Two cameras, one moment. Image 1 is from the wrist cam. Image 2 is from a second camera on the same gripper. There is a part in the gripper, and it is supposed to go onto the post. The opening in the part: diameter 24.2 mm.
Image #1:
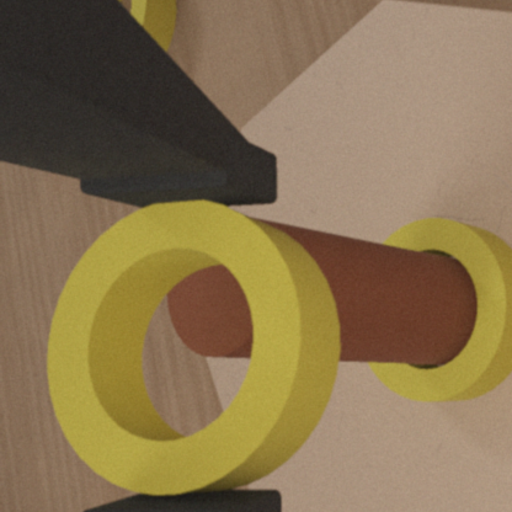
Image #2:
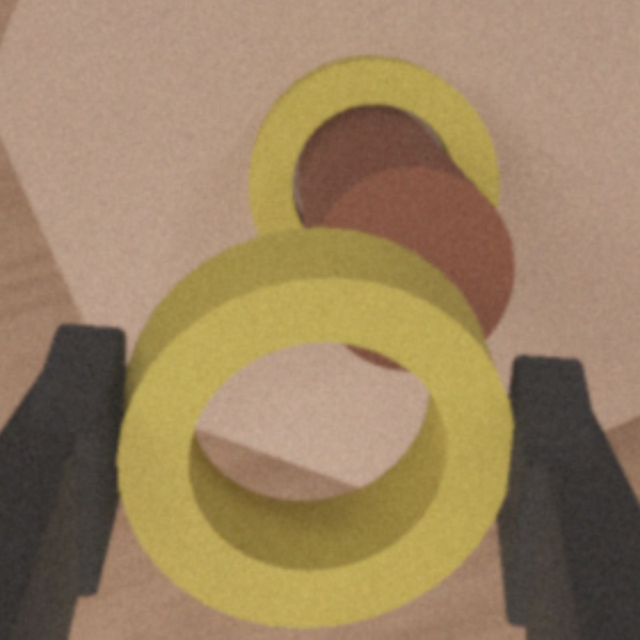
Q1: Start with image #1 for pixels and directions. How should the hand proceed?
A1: Tilt the part's back end 5° toward the bottom of the picture and 14° to the far side, pivoting on its leading end. Move the part 9.6 mm toward the top of the picture and 12.1 mm to the far side. Then guide it straight on.
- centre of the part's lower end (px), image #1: (217, 351)
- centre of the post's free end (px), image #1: (215, 284)
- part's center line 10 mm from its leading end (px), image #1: (171, 343)
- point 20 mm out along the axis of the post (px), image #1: (98, 270)
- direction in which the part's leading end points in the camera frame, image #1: [0.30, 0.17, 0.94]
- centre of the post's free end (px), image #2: (413, 269)
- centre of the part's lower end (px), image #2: (309, 395)
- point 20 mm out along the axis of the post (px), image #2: (435, 317)
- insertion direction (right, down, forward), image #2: [-0.05, 0.00, 1.00]
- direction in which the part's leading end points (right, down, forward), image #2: [-0.10, -0.25, 0.96]
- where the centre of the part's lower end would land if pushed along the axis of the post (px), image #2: (307, 368)
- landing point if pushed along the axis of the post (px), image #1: (267, 353)
